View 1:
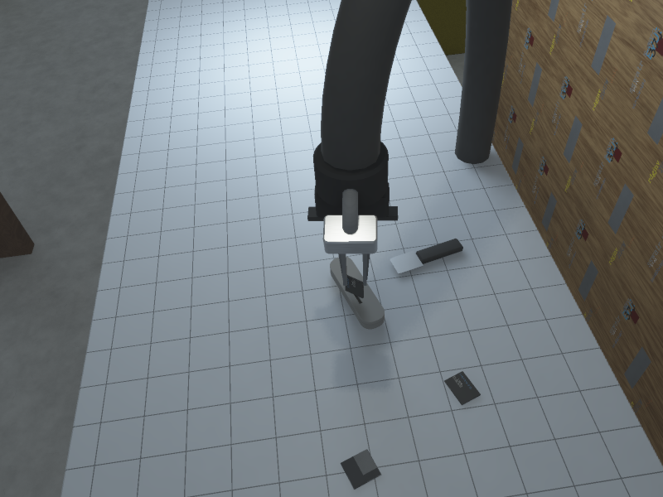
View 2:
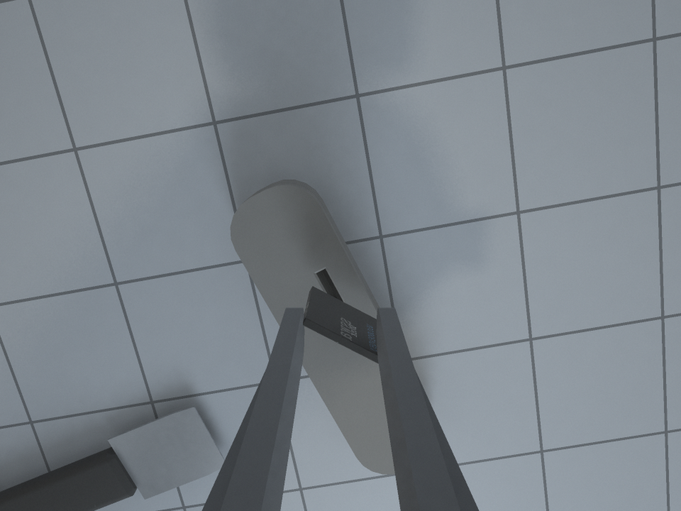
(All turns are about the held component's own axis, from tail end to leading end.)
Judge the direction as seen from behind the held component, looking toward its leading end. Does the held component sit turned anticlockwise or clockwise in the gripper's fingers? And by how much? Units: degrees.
Clockwise, 28°

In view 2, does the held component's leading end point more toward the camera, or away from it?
Away
